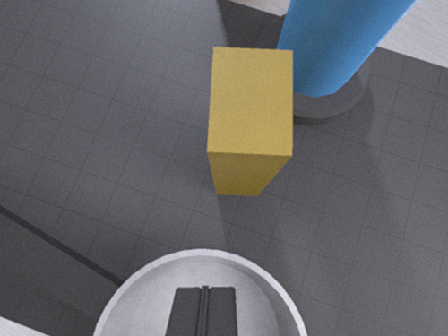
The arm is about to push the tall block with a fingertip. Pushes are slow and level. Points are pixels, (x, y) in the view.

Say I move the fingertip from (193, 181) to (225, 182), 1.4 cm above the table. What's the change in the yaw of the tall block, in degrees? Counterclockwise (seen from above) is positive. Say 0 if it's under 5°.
36
